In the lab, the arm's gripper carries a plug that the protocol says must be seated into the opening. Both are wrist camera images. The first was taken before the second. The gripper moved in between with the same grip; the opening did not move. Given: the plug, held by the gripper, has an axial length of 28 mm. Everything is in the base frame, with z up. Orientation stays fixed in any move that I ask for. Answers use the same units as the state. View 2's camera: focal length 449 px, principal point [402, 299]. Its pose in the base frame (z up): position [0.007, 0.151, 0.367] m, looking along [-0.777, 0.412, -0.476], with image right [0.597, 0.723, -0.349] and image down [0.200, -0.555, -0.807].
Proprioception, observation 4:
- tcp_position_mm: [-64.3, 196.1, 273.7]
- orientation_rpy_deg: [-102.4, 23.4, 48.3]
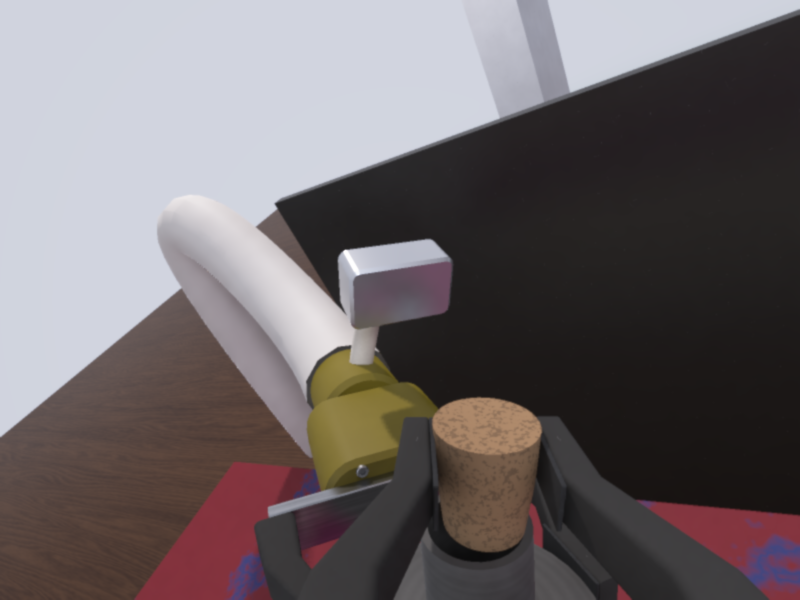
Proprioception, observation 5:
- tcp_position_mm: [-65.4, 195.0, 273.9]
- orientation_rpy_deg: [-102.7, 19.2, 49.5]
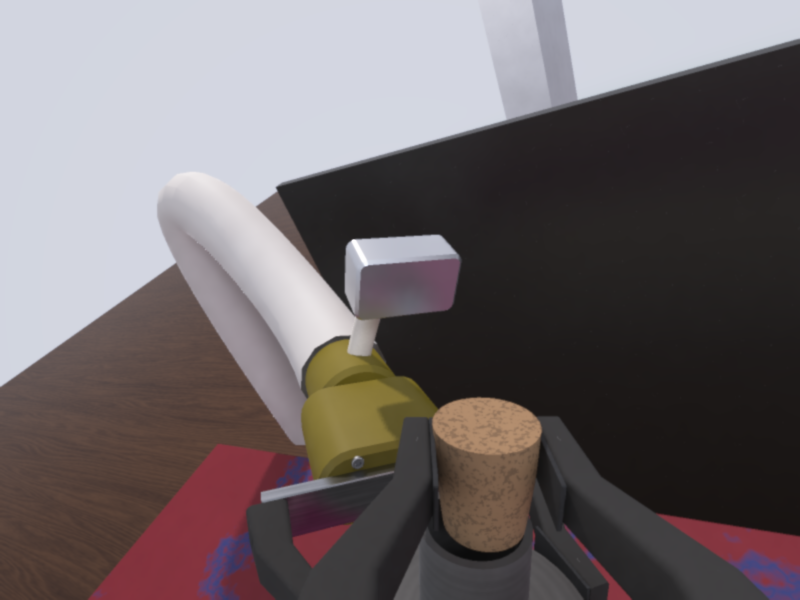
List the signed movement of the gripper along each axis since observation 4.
[-1.1, -1.1, 0.2]
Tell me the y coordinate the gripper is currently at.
195.0 mm
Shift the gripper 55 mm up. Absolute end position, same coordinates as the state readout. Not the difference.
[-65.4, 195.0, 328.9]
